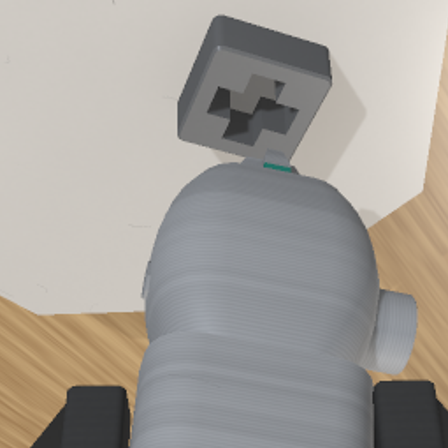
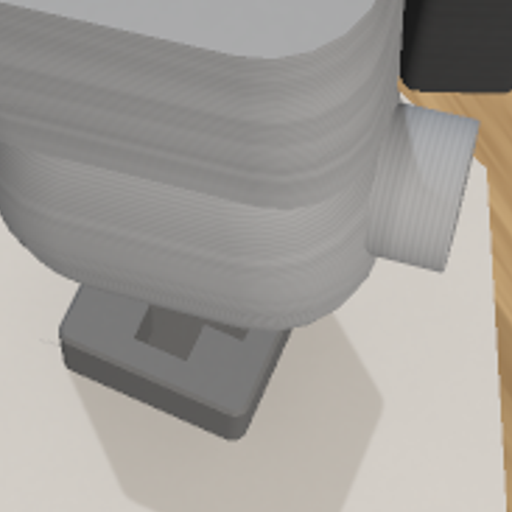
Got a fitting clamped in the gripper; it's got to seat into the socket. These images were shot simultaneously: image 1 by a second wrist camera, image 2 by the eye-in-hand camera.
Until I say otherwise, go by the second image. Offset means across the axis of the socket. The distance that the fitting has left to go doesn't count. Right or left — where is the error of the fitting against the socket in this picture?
Right
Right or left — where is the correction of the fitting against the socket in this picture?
Left
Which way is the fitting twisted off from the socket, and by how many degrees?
Counterclockwise, 8°
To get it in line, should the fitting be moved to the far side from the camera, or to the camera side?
To the far side from the camera, 1 mm.
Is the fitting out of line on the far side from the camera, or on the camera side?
On the camera side, 1 mm.
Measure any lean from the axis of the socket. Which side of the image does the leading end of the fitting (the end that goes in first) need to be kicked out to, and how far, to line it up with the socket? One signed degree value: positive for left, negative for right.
5°
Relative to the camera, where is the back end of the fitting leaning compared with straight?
Toward the camera
